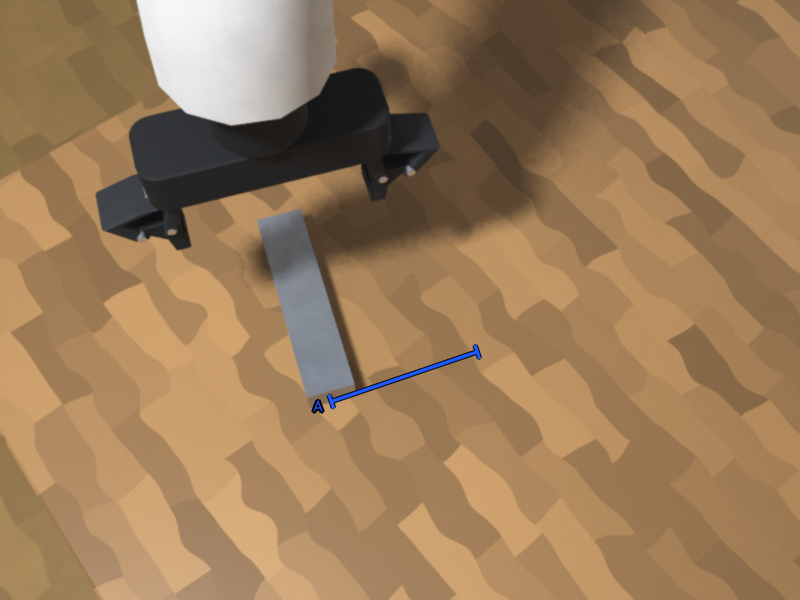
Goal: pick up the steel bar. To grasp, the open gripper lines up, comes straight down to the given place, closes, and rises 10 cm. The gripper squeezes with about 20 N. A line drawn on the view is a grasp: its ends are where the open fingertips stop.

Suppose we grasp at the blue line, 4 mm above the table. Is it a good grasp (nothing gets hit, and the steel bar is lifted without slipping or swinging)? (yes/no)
no
